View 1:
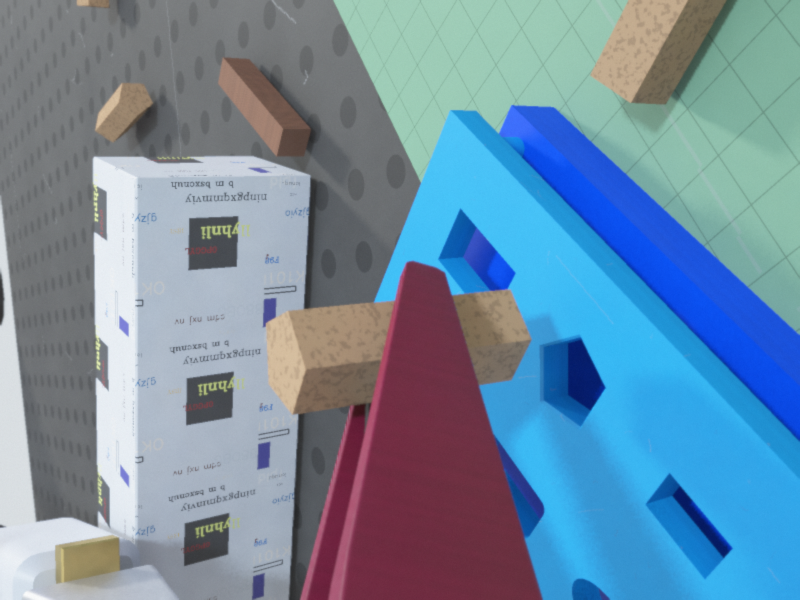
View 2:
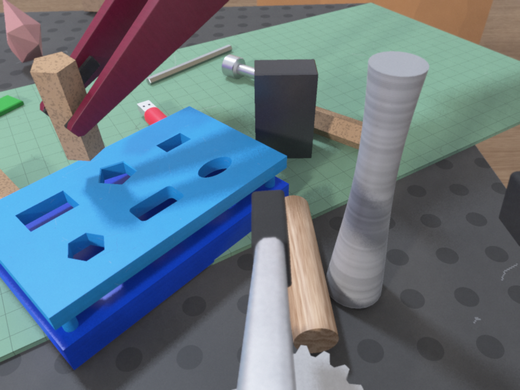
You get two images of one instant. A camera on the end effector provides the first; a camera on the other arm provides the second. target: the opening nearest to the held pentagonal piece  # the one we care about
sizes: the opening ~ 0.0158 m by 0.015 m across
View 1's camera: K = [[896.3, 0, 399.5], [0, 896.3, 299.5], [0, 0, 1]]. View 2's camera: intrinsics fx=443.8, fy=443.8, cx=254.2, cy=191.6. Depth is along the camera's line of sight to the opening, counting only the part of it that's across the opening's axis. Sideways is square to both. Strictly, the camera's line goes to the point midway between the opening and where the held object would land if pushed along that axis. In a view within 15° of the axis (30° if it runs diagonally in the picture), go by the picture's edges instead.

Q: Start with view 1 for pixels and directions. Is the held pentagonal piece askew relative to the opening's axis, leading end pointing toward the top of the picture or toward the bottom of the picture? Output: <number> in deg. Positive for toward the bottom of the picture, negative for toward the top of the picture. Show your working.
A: Leading end at (502, 333)
30 mm back along its center line: (340, 353)
If it were straight, that would be at (347, 355)
The difference has a component of 3.8 px toward the top of the picture
At about 6.7 px/mm, that's 3.8 / 6.7 = 0.6 mm
Its back end leans asin(0.6 / 30) = 1° that way, so its leading end points toward the bottom of the picture
So: 1

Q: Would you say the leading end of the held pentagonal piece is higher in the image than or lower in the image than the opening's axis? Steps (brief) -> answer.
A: Leading end at (502, 333), opening at (568, 380)
Gap along the axis ≈ 13.0 mm
Pushed straight in, it lands at (558, 324)
Its miss has a component of 56.0 px toward the top of the picture
Scale that way ≈ 5.75 px/mm
Offset = 56.0 / 5.75 = 9.7 mm
So: higher

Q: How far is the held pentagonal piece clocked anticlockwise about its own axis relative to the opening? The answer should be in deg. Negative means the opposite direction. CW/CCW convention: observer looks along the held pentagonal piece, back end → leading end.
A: 0

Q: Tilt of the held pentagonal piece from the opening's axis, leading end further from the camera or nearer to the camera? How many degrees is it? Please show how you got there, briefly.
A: If it were straight, the held pentagonal piece would be seen about 50° from end-on
It's seen about 55° from end-on
Its back end leans 55 - 50 = 5° further from the camera, so its leading end points nearer to the camera
So: nearer, 5 degrees
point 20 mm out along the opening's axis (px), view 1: (479, 397)
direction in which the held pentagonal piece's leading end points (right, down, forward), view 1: [0.87, -0.08, 0.49]
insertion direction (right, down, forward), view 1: [0.83, -0.09, 0.56]
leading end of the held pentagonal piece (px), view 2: (85, 150)
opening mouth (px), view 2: (116, 173)
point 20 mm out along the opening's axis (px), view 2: (105, 133)
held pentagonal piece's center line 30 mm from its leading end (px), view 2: (60, 85)
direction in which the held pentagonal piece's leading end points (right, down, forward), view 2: [0.02, 0.70, 0.71]
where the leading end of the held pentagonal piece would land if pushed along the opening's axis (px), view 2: (93, 175)

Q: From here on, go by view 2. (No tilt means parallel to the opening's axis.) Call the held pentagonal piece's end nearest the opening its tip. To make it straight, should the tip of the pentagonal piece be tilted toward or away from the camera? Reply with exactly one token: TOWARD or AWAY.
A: TOWARD
